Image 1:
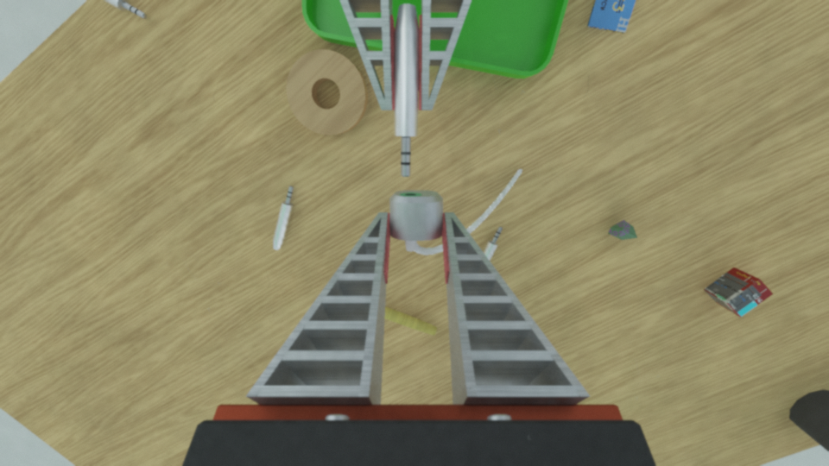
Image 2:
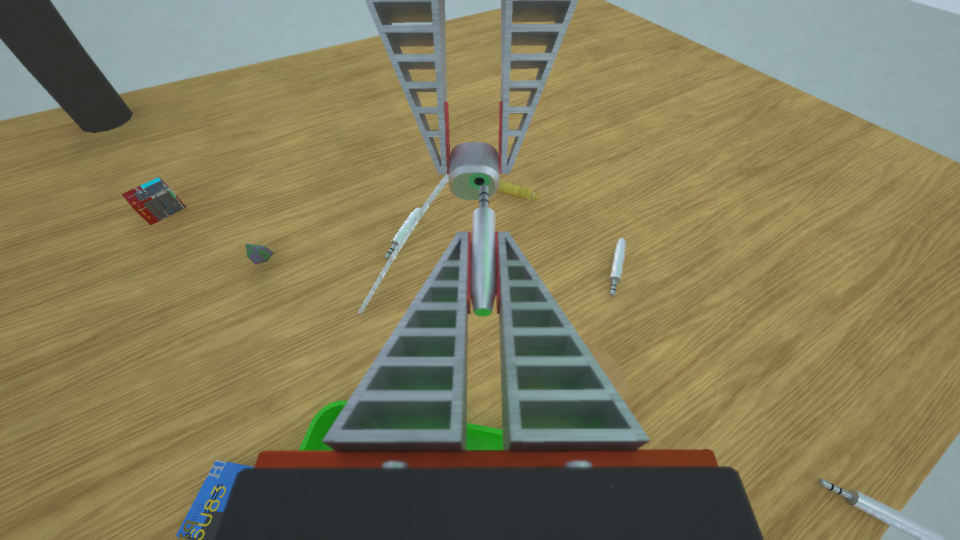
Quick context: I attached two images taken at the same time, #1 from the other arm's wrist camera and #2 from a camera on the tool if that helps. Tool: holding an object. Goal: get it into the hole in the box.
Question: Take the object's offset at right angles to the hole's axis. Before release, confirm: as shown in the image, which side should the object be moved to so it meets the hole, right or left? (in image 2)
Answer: Left
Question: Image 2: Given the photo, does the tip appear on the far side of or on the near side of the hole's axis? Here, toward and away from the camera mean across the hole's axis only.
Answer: near side
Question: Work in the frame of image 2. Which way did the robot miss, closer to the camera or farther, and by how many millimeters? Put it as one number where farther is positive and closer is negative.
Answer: -3.5 mm
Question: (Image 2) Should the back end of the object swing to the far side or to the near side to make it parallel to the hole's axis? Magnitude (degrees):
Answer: 0 deg
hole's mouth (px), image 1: (410, 194)
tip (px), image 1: (405, 176)
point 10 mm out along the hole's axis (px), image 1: (410, 167)
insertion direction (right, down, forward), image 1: [0.00, 0.96, 0.29]
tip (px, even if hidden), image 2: (484, 187)
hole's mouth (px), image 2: (479, 181)
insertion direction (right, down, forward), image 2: [0.00, -0.82, 0.57]
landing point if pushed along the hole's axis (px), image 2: (483, 174)
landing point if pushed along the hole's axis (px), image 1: (405, 196)
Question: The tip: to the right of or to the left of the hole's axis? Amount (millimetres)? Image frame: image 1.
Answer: 1.8 mm left
